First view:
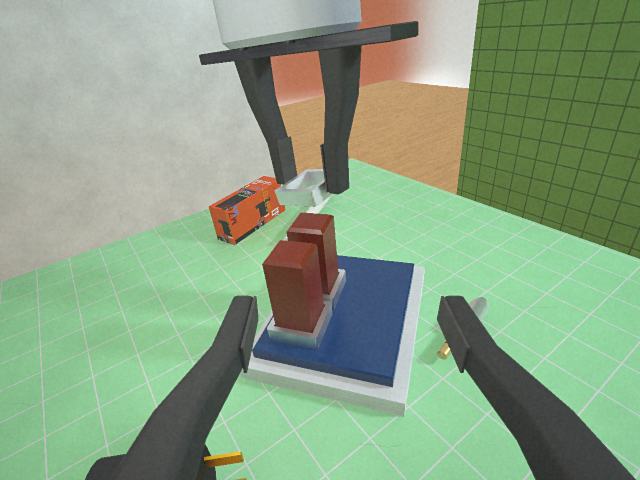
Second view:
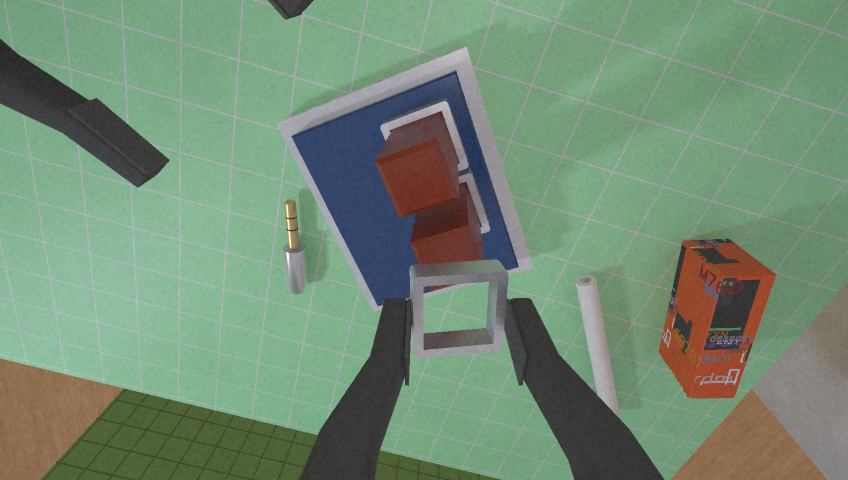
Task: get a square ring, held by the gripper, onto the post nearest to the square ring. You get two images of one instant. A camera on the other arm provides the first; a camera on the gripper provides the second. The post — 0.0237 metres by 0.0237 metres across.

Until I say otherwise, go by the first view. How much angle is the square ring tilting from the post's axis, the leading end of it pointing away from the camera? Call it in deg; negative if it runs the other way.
-5

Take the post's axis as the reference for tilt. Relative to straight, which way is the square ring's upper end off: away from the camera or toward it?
Its upper end is off away from the camera.

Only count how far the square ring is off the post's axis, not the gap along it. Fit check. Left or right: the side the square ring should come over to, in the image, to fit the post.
Left

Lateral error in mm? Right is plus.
3.8 mm

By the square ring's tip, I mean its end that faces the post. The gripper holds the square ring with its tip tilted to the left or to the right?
The tip is tilted to the right.

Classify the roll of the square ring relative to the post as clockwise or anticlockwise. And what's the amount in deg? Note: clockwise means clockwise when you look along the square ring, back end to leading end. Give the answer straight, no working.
21 degrees clockwise

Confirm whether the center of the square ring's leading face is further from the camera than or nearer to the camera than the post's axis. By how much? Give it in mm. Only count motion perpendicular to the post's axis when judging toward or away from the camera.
7.2 mm further

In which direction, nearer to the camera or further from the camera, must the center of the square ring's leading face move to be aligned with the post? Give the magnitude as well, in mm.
7.2 mm nearer
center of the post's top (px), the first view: x=310, y=220
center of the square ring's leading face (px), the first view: x=313, y=193
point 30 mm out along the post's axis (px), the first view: x=304, y=176
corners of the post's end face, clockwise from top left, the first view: x=301, y=212, x=329, y=214, x=320, y=229, x=290, y=227
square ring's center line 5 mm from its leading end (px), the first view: x=310, y=186
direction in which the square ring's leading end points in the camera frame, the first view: [0.30, 0.84, 0.45]
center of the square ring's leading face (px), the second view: x=454, y=301
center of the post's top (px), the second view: x=449, y=262
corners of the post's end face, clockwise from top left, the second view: x=416, y=248, x=465, y=233, x=481, y=275, x=433, y=289
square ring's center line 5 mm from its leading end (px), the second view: x=457, y=309
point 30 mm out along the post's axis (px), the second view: x=448, y=309
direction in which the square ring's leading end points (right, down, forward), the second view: [-0.14, -0.37, 0.92]
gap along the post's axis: 14.8 mm
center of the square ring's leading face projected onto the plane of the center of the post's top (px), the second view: x=454, y=279
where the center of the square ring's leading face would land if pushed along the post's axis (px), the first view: x=315, y=214

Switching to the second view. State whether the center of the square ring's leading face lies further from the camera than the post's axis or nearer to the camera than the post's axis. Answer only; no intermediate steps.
further
